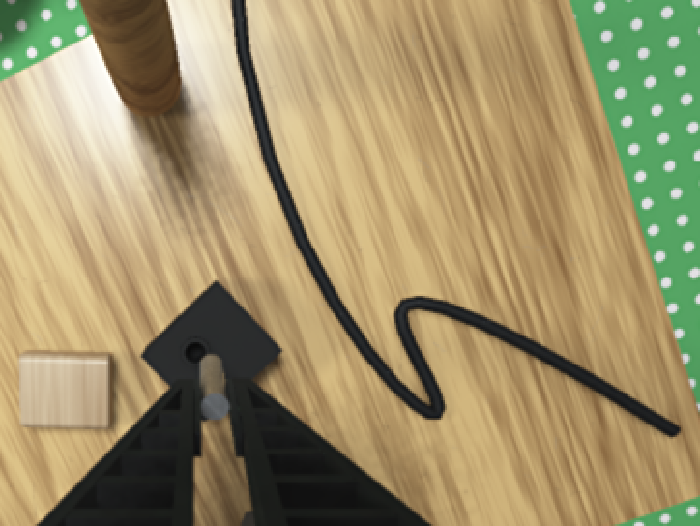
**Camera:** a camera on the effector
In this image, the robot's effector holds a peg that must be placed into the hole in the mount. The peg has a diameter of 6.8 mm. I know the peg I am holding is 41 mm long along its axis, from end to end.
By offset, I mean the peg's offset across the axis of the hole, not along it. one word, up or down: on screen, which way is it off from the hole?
up
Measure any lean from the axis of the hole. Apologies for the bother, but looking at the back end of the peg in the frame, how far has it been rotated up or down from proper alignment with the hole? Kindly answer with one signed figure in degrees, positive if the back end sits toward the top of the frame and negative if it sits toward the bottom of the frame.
-5°
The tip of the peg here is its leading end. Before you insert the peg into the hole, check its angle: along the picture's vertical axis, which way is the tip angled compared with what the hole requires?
Up
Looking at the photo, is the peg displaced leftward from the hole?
No
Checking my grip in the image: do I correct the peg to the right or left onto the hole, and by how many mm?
Left, 5 mm
